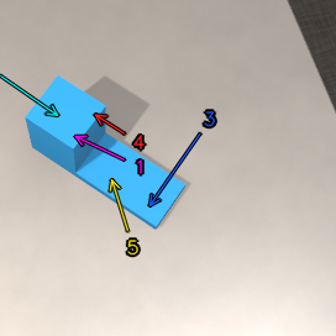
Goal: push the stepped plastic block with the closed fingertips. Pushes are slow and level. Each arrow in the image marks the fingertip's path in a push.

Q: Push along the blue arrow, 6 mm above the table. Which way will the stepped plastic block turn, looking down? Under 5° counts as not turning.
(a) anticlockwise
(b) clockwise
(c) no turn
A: b
